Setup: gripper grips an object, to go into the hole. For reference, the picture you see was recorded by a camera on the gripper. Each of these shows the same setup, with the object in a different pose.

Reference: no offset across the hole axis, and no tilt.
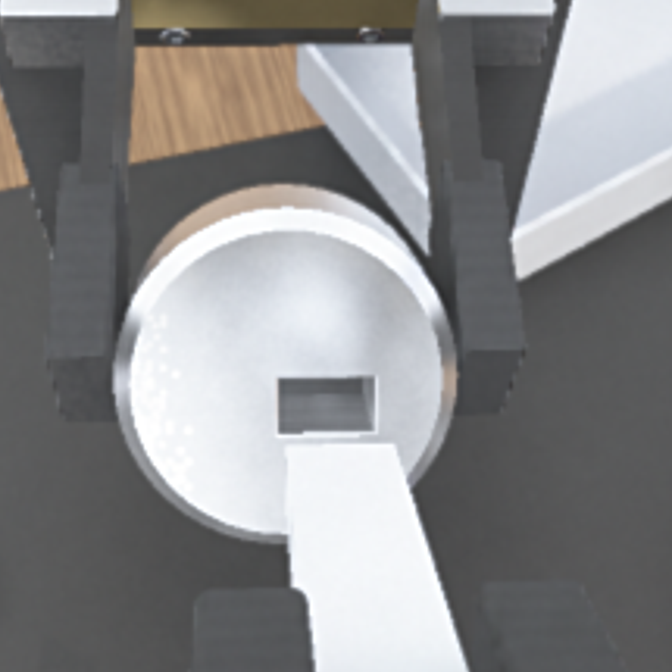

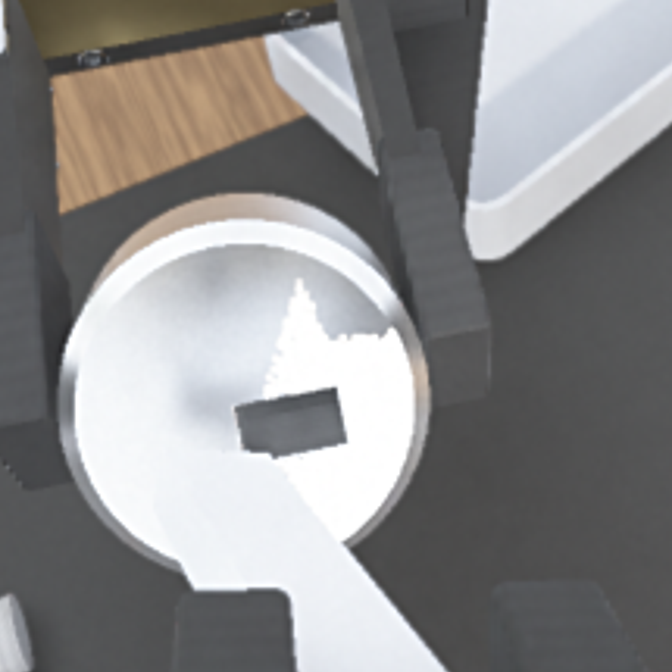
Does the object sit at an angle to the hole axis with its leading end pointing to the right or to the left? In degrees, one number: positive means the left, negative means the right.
+15
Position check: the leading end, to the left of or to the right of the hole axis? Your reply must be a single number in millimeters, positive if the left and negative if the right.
+9.4
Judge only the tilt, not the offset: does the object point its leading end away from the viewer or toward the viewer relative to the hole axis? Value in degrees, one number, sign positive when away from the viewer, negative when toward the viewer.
-1
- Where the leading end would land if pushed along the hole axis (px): (213, 441)
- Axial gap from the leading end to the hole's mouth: 12.2 mm

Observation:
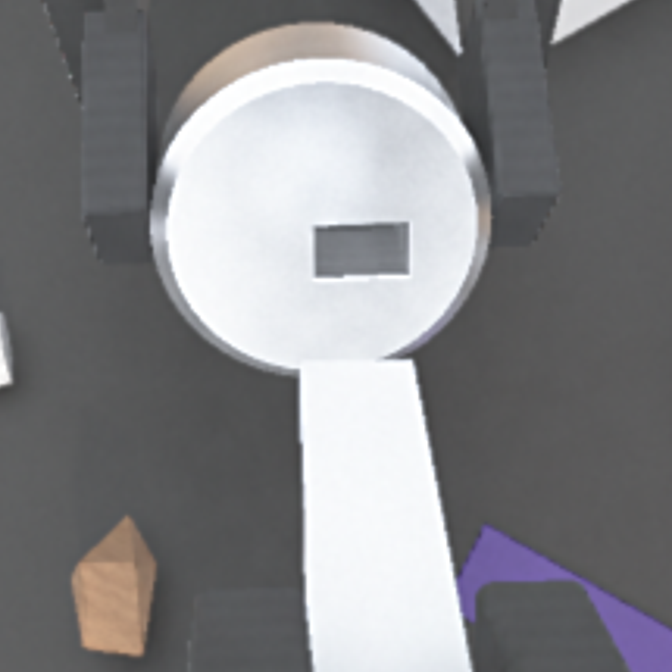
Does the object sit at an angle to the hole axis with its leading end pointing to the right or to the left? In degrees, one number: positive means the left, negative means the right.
-2
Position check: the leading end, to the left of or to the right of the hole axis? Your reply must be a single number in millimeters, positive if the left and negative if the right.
+4.0
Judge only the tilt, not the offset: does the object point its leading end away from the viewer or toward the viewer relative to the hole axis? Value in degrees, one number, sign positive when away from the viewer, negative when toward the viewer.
+1
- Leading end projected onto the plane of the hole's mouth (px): (336, 280)
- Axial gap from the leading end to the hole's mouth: 29.0 mm

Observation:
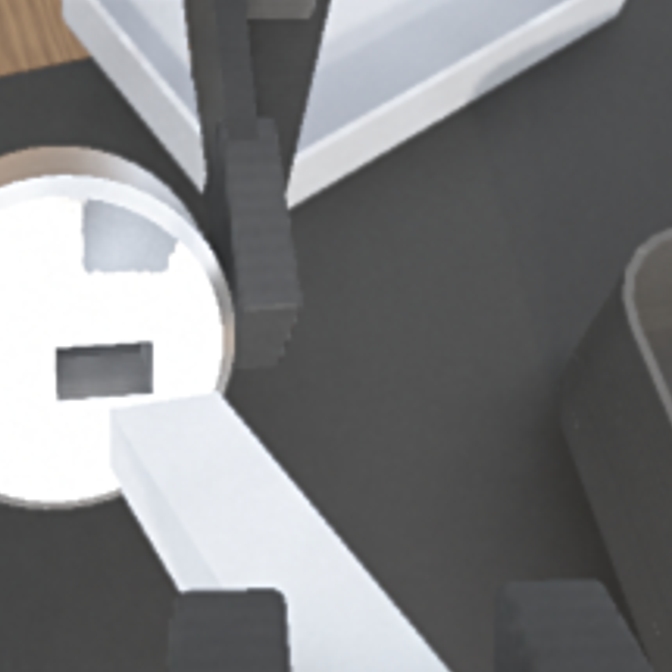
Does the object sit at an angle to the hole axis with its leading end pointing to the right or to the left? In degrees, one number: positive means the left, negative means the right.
+10
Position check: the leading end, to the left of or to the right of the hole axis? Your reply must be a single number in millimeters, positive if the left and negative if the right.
-4.7
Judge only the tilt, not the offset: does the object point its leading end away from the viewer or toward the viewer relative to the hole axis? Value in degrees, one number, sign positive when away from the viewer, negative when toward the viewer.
-7
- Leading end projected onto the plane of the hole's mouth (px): (134, 337)
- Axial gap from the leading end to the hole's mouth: 29.8 mm
